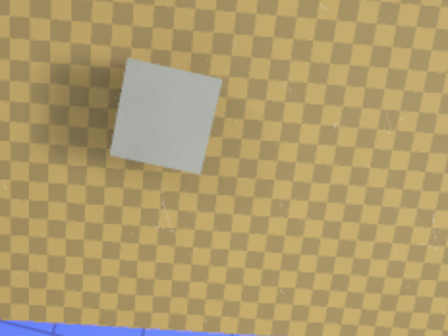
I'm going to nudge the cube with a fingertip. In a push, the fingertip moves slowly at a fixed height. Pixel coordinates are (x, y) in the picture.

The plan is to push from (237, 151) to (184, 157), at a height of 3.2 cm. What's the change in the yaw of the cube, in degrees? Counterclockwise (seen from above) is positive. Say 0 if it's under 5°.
-26
